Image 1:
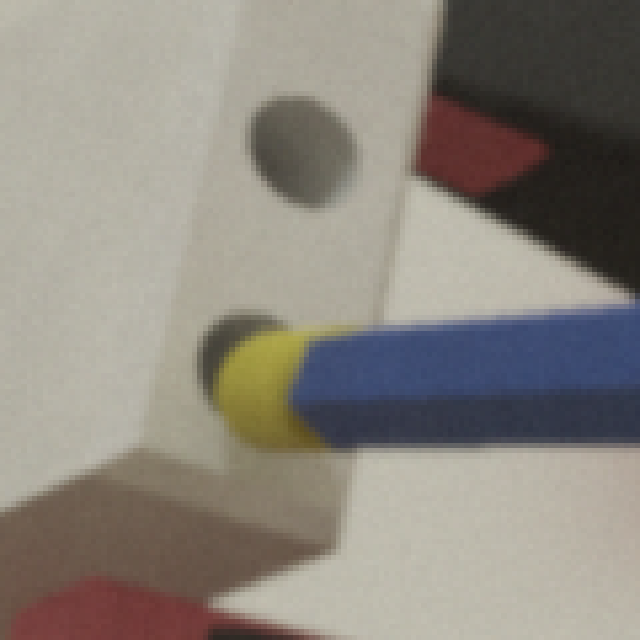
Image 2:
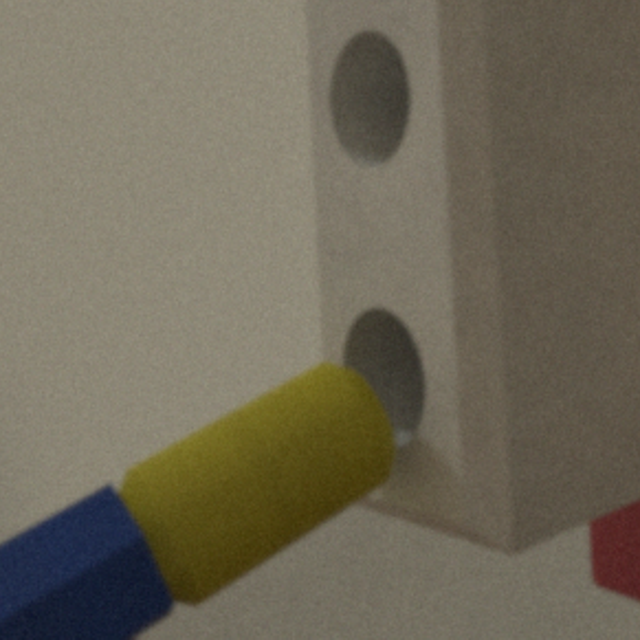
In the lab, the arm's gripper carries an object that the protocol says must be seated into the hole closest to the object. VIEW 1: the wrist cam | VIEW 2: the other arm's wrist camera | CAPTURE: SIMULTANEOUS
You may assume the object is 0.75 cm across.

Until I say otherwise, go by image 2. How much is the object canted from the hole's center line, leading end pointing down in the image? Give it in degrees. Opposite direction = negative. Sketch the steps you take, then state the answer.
Leading end at (368, 413)
10 mm back along its center line: (193, 518)
If it were straight, that would be at (192, 460)
The difference has a component of 58.2 px down in the image
At about 21.1 px/mm, that's 58.2 / 21.1 = 2.8 mm
Its rear end leans asin(2.8 / 10) = 16° that way, so its leading end points up in the image
Answer: -16
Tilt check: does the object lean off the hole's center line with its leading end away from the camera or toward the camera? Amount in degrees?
toward, 14°
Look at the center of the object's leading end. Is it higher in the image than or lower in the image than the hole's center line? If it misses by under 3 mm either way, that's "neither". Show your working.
Leading end at (368, 413), hole at (382, 377)
Gap along the axis ≈ 1.5 mm
Pushed straight in, it lands at (390, 407)
Its miss has a component of 30.8 px down in the image
Scale that way ≈ 17.99 px/mm
Offset = 30.8 / 17.99 = 1.7 mm
Answer: neither
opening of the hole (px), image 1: (258, 372)
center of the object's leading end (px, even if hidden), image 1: (276, 392)
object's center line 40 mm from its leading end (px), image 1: (555, 377)
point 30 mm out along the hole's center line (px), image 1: (578, 222)
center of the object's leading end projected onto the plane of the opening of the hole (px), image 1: (262, 399)
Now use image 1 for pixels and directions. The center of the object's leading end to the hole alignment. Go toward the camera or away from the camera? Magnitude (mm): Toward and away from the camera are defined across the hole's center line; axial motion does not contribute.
away, 0.6 mm
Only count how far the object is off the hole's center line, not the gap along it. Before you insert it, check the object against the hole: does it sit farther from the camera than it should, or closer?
Closer
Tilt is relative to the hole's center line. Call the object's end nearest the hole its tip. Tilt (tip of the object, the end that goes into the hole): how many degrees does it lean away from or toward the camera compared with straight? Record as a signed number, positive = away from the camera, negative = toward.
20°
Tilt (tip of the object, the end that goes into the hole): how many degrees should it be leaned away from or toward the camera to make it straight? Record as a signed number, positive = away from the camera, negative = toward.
-20°
